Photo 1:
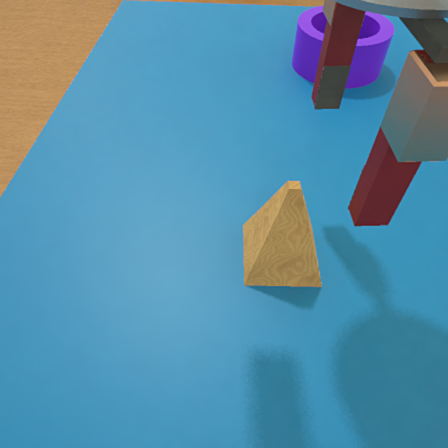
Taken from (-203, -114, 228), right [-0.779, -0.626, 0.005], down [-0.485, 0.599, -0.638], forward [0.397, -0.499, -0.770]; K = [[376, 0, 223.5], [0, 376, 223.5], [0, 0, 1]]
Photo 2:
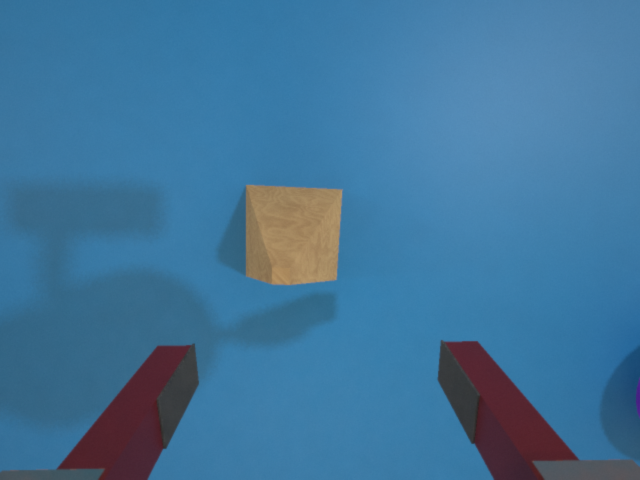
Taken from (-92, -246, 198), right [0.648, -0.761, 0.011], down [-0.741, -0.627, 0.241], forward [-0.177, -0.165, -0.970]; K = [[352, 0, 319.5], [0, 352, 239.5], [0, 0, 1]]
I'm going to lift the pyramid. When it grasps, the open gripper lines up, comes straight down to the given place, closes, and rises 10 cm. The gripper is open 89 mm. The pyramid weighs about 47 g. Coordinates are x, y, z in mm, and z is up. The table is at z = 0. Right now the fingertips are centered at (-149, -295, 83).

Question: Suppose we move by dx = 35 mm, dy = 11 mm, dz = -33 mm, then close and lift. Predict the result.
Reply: It's held firmly, and lifts cleanly.
